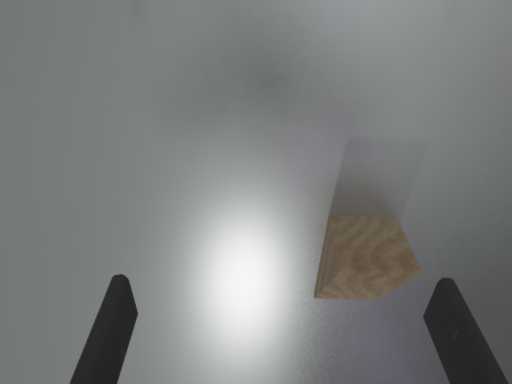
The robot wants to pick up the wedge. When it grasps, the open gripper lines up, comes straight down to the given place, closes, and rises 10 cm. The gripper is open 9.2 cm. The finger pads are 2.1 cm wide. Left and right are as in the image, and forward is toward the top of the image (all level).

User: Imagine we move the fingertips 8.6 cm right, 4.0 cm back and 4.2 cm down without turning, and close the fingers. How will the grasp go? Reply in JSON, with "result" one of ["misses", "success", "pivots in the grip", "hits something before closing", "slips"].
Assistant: {"result": "hits something before closing"}

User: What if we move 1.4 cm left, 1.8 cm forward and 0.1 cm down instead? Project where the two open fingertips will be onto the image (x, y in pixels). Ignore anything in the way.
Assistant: (78, 250) and (395, 253)

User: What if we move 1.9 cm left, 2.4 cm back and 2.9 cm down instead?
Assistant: (118, 275) and (341, 277)

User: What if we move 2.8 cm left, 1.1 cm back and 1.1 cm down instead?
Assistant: (68, 288) and (328, 291)

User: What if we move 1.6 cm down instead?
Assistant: (147, 256) and (411, 259)

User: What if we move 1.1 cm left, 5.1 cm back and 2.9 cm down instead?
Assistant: (148, 316) and (351, 318)
